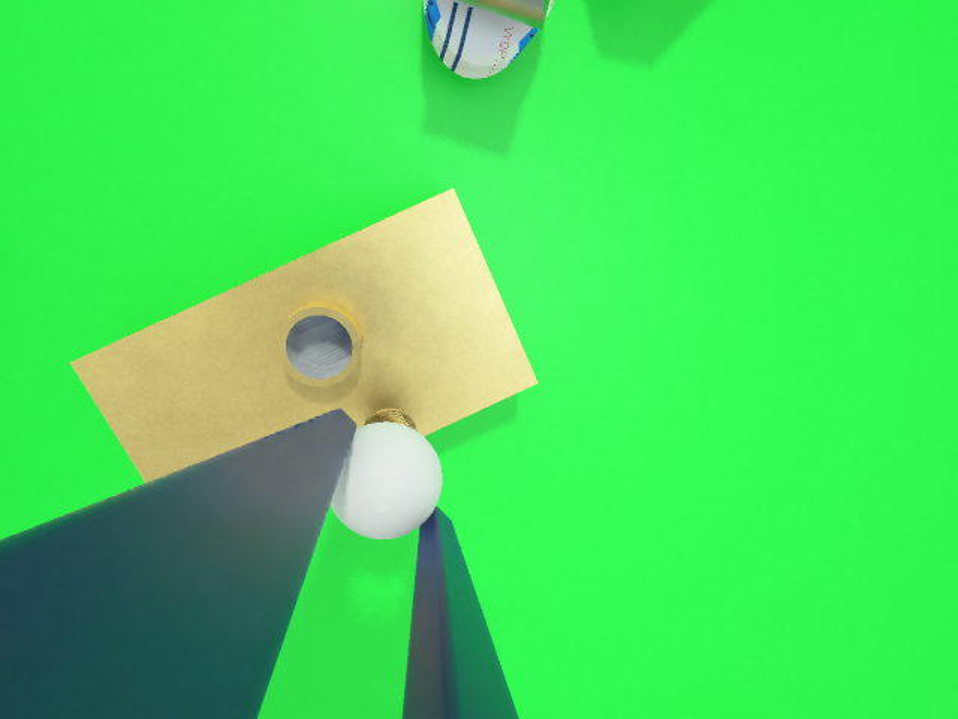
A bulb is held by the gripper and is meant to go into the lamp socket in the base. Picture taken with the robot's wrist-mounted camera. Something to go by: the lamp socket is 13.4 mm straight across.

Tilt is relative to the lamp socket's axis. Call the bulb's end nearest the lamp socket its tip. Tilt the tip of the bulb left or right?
Left
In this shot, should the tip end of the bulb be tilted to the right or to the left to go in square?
It should be tilted to the left.
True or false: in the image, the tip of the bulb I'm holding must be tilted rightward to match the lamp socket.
False
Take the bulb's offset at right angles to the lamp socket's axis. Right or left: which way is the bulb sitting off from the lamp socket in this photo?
right
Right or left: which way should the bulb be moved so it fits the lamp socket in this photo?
left
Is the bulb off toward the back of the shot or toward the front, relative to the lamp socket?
Toward the back
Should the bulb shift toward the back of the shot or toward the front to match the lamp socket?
Toward the front
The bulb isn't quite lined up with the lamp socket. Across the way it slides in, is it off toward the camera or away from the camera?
away
